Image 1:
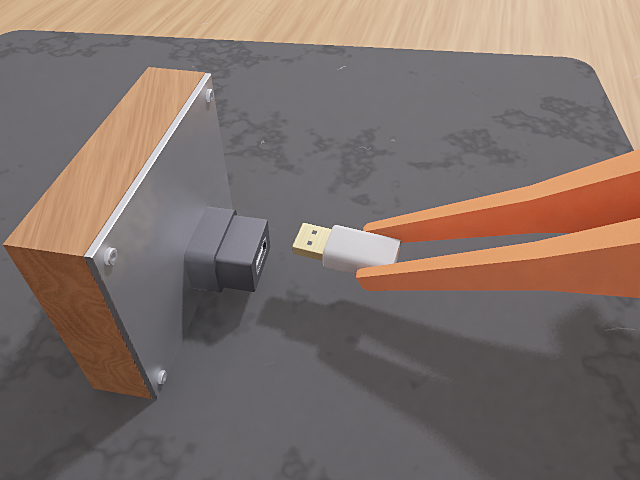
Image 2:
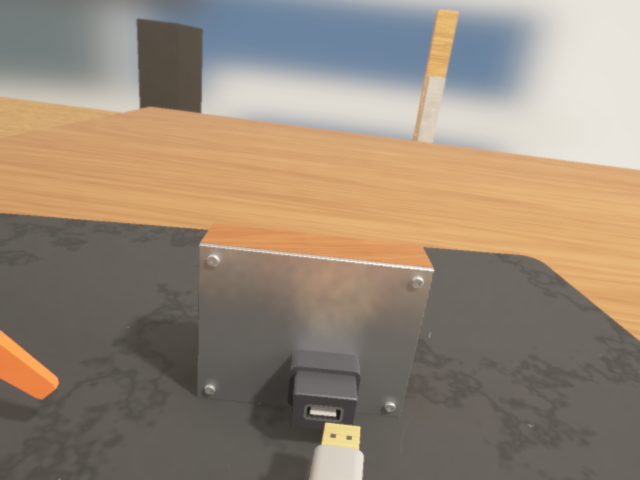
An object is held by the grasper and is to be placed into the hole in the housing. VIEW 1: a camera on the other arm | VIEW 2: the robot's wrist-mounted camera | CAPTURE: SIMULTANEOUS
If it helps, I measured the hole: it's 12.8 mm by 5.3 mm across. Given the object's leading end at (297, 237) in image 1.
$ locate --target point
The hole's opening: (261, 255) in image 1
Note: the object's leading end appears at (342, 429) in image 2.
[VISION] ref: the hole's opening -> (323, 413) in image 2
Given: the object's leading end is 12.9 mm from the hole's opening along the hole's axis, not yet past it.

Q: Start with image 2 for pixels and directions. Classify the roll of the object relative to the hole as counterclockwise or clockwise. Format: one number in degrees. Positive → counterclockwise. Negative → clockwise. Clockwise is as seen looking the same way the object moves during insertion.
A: +6
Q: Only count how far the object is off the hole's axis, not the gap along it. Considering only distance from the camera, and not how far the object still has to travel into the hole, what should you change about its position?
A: Move it farther from the camera
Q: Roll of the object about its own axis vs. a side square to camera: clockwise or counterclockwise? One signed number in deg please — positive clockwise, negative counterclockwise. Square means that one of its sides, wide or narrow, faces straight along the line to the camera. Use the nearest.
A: -4
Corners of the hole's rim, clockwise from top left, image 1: (265, 238), (266, 248), (257, 272), (256, 263)
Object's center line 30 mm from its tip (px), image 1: (376, 256)
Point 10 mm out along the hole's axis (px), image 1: (287, 259)
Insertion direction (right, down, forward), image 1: [-0.98, -0.13, 0.13]
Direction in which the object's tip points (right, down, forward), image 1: [-0.95, -0.23, 0.22]
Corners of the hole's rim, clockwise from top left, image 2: (307, 406), (341, 409), (339, 420), (305, 417)
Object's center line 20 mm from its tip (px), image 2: (336, 478)
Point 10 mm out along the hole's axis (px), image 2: (323, 434)
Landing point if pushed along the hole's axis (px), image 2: (341, 402)
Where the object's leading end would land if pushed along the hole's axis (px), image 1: (264, 233)
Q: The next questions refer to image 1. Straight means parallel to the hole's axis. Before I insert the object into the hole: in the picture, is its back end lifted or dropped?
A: Dropped
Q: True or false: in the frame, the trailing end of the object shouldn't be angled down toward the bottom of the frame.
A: True
